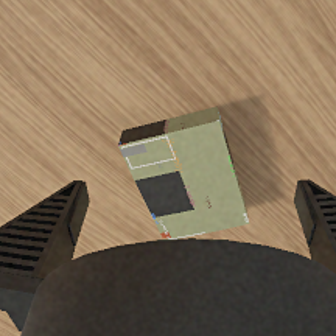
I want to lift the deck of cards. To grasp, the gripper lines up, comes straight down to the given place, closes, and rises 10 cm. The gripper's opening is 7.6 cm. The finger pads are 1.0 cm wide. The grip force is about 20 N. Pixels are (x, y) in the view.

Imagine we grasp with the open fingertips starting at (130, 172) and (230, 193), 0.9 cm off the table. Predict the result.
A finger hits the deck of cards on the way in.
